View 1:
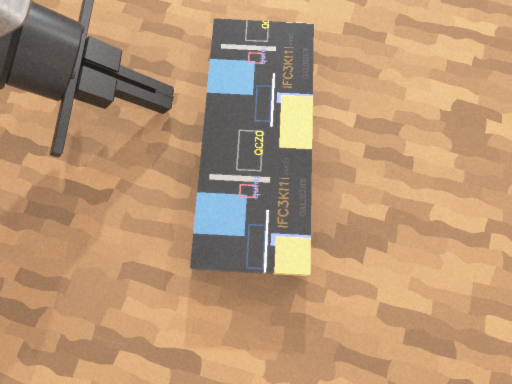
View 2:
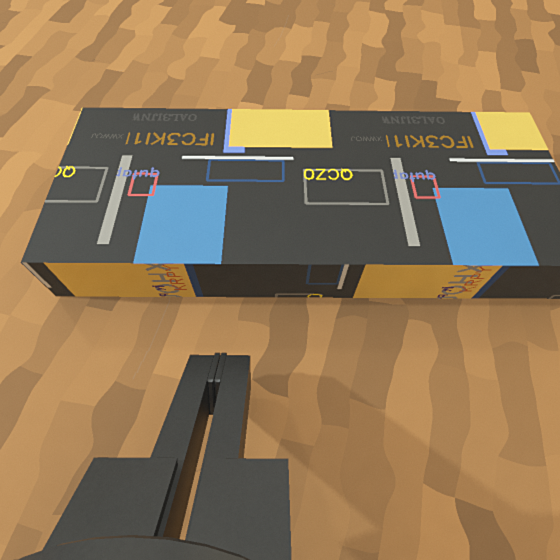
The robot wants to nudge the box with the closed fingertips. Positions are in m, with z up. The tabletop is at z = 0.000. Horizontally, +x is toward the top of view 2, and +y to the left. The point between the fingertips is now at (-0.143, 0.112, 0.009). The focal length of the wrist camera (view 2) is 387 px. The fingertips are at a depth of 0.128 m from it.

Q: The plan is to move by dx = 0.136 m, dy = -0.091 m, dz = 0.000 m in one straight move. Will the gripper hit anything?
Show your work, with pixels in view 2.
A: Path of the gripper's tip: (221, 368) to (419, 107)
Height above the table: 0.009 m to 0.009 m
After 0.034 m, a finger hits the box at (275, 278).
Answer: Yes.
